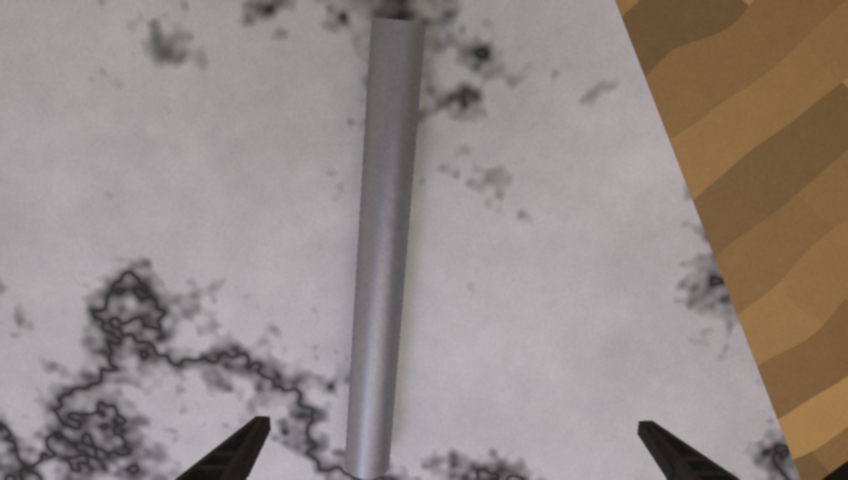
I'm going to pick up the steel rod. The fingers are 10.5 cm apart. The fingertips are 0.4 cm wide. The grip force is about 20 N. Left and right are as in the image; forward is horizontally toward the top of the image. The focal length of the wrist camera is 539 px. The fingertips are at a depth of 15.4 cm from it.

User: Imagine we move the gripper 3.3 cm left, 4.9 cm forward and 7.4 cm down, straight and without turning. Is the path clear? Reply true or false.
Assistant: true
